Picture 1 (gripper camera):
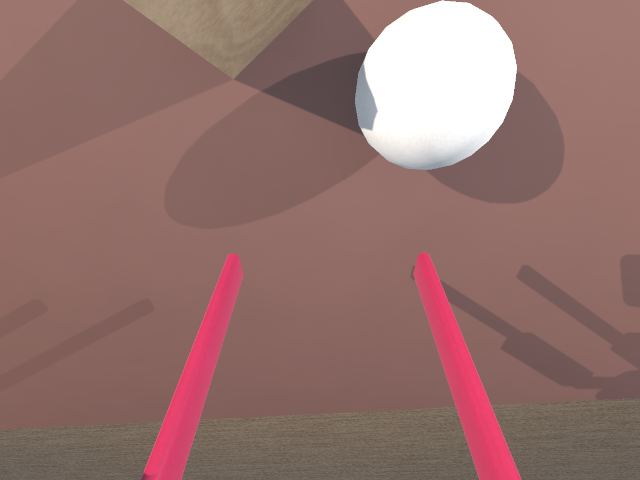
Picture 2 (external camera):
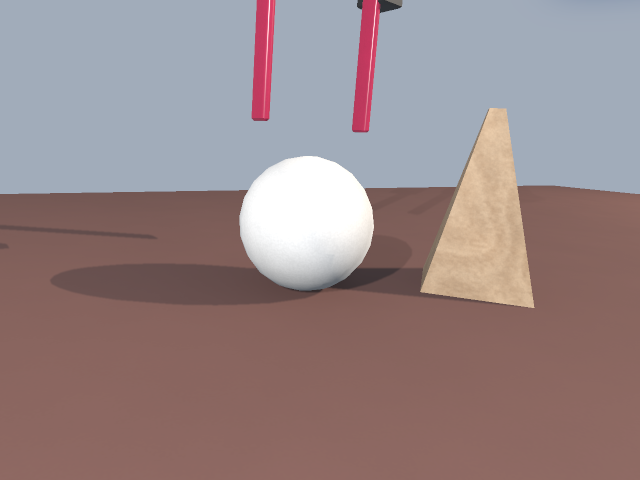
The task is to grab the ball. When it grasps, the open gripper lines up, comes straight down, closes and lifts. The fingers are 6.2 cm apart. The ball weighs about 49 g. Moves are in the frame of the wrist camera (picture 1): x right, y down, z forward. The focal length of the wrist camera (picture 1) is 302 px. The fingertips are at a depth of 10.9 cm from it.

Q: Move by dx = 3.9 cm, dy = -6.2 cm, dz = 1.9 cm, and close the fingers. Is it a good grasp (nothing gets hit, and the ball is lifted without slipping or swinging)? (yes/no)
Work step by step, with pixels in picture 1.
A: Open fingertips: (344, 114) and (492, 111)
Their height above the table: 1.5 cm
Way in: clear.
The fingers overlap it by 3.9 cm from their tips.
Width at the pads: 5.1 cm
Once gripped, the pads press on it about 10° from head-on.
Weight: about 49 g
Center of mass: (428, 94), 1.0 cm horizontally from the middle of where it's gripped
The pads can hold that.
Answer: yes

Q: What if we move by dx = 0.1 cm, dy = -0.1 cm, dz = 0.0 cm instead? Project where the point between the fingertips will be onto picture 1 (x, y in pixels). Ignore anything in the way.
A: (330, 262)

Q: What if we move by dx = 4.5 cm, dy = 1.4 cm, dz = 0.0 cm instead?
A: (451, 303)

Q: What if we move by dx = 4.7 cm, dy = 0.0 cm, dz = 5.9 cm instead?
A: (409, 255)

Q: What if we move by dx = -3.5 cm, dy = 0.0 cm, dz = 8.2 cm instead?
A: (269, 253)

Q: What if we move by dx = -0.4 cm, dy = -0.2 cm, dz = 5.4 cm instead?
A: (318, 252)

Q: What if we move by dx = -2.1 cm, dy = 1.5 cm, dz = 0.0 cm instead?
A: (268, 304)

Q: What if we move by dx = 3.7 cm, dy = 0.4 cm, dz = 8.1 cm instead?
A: (382, 260)
